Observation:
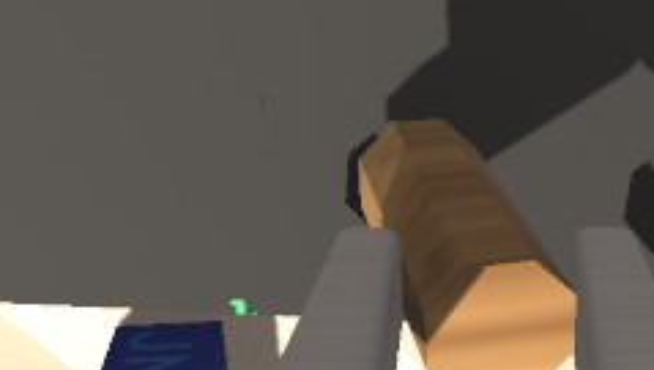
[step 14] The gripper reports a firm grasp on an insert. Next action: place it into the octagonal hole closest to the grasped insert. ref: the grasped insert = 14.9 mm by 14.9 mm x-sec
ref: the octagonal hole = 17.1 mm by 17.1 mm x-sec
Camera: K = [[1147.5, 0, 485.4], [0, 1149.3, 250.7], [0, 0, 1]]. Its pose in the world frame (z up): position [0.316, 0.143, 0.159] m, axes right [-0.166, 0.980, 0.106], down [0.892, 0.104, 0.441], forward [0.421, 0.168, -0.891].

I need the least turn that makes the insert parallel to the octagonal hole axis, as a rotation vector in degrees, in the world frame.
[8, 1, 0]
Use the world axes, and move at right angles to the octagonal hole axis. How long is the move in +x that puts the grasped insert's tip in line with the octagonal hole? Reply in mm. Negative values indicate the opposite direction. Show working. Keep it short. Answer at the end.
Move right ≈ -1.1 mm, along [-0.26, 0.97, 0.00]
Move away from the camera ≈ 4.8 mm, along [0.97, 0.26, 0.00]
x: -1.1 × -0.26 + 4.8 × 0.97 = 4.9 mm
Answer: 4.9
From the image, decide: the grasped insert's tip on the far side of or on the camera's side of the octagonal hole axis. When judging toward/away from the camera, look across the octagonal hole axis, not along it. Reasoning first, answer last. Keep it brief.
Tip at (418, 176), octagonal hole at (410, 182)
Gap along the axis ≈ 9.9 mm
Pushed straight in, it lands at (414, 148)
Its miss has a component of 33.3 px towards the camera
Scale that way ≈ 6.93 px/mm
Offset = 33.3 / 6.93 = 4.8 mm
Answer: camera's side
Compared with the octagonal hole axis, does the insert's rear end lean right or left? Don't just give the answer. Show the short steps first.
Tip at (418, 176)
30 mm back along its center line: (477, 286)
If it were straight, that would be at (434, 289)
The difference has a component of 42.7 px right
At about 9.74 px/mm, that's 42.7 / 9.74 = 4.4 mm
Its rear end leans asin(4.4 / 30) = 8° that way, so its tip points left
Answer: right
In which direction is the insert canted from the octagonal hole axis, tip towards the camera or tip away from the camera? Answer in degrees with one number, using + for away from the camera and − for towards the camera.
-1
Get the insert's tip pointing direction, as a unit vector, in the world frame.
[0.02, -0.15, -0.99]
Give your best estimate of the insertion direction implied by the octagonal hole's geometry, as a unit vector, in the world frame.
[0.00, 0.00, -1.00]
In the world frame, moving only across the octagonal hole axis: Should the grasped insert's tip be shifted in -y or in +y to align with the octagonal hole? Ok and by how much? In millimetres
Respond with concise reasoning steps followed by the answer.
Move right ≈ -1.1 mm, along [-0.26, 0.97, 0.00]
Move away from the camera ≈ 4.8 mm, along [0.97, 0.26, 0.00]
y: -1.1 × 0.97 + 4.8 × 0.26 = 0.2 mm
Answer: +y, 0.2 mm
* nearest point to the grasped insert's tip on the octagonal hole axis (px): (414, 212)
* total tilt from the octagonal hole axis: 8°
